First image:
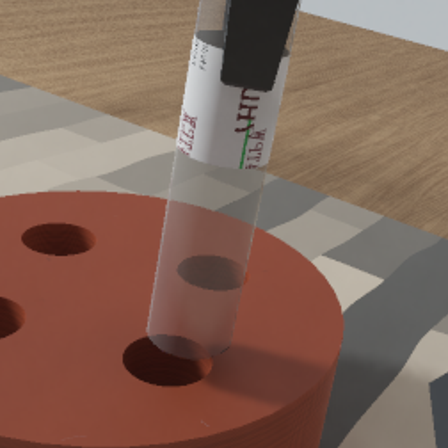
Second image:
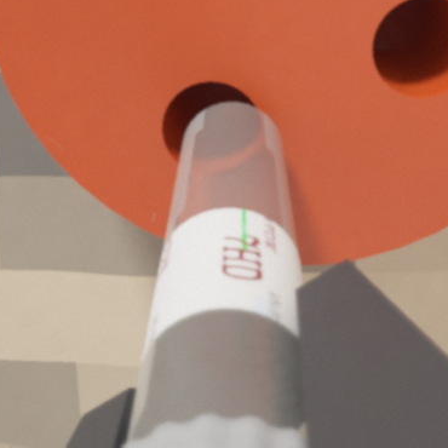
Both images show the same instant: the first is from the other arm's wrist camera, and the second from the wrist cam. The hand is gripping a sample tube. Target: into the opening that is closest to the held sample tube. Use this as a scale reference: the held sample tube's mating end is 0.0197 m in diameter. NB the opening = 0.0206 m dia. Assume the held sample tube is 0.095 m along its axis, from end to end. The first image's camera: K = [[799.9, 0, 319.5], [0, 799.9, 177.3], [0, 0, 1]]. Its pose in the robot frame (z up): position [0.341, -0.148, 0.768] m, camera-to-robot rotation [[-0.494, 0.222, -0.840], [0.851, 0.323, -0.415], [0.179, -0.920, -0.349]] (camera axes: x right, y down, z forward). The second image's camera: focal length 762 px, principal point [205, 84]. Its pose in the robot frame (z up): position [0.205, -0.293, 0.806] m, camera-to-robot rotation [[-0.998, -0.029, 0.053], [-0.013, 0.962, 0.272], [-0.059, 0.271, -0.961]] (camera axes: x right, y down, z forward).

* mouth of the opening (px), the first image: [168, 359]
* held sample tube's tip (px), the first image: [189, 337]
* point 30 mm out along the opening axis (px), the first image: [183, 243]
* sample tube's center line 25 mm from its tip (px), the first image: [206, 241]
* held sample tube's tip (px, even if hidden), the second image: [232, 147]
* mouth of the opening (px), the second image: [211, 129]
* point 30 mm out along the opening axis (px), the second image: [202, 188]
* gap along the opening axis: 4.9 mm
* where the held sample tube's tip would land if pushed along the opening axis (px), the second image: [233, 139]
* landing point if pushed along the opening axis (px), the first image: [186, 355]
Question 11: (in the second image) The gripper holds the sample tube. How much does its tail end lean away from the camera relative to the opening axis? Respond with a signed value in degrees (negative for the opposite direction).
+1
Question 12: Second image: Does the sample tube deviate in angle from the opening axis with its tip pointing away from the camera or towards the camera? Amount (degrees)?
1° towards
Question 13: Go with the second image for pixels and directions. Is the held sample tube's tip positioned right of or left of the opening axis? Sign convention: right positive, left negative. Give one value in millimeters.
+4.6
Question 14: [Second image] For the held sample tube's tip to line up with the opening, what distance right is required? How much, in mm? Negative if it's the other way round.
-4.6
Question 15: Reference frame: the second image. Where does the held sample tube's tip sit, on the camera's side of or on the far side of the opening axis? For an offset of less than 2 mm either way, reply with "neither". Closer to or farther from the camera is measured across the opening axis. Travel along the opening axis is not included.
neither
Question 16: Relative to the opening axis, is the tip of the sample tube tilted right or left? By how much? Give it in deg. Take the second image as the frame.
1° left
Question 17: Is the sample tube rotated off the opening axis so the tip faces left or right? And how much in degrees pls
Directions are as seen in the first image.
2° left
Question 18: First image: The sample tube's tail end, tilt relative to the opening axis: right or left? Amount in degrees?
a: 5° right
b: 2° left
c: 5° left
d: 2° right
d
